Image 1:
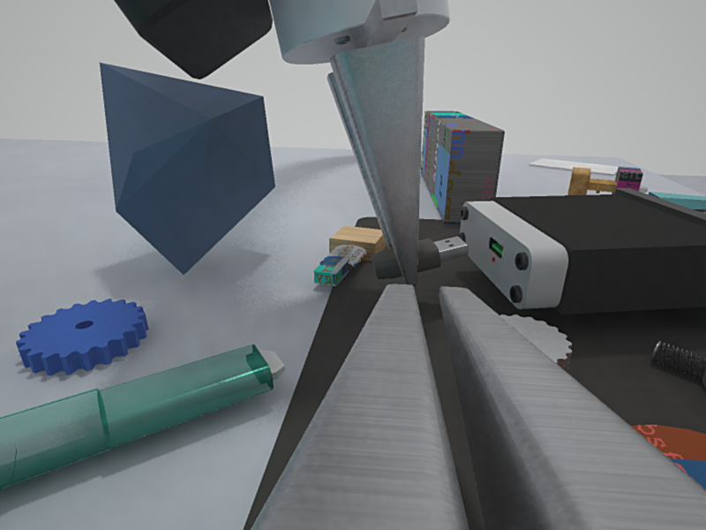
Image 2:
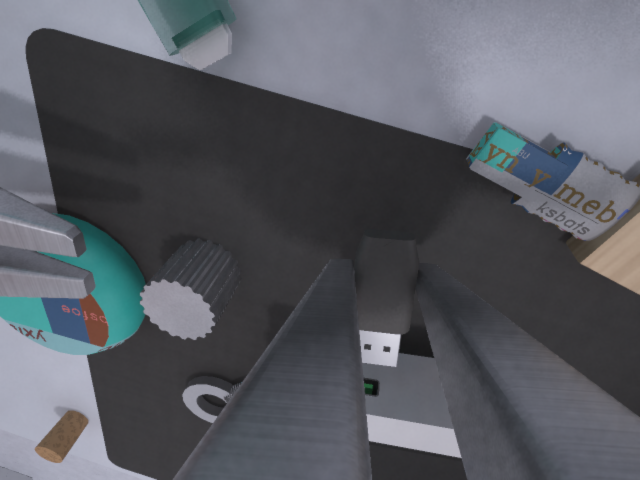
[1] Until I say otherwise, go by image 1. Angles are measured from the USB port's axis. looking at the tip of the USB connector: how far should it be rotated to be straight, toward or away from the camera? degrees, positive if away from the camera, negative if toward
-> +4.9°
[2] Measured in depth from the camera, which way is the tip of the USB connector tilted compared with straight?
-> Toward the camera
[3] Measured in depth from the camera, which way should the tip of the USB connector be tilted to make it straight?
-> Away from the camera
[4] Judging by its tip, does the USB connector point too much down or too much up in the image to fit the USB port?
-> up
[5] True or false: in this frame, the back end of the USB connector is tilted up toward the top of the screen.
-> False
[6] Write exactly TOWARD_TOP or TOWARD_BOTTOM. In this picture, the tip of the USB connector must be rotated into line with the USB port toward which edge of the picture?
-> TOWARD_BOTTOM
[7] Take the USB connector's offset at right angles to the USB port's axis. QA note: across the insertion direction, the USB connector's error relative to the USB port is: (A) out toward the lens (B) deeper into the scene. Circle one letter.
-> B
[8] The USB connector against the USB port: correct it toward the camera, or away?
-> toward the camera
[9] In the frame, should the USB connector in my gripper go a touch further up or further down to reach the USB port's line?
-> down
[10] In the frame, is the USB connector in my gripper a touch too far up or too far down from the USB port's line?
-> up
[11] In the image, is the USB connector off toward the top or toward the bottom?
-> Top
